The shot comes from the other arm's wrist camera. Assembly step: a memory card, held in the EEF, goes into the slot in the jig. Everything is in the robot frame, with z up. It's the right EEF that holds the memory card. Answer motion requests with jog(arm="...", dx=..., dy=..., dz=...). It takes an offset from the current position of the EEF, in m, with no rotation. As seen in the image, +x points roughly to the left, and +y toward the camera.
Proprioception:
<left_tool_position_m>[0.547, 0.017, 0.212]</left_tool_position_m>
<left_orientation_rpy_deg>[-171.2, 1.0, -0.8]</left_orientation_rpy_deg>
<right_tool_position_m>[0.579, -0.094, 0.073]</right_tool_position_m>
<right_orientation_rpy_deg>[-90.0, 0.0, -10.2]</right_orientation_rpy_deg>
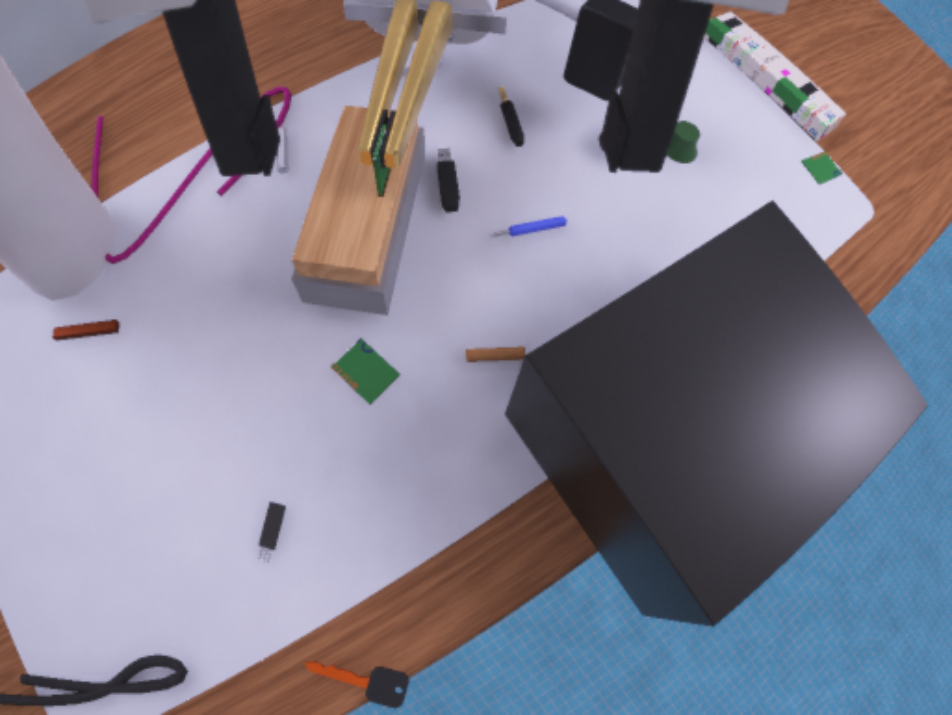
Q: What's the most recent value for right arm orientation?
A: [-90.0, 0.0, -10.2]

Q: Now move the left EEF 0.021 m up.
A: jog(arm="left", dx=0.000, dy=0.000, dz=0.021)
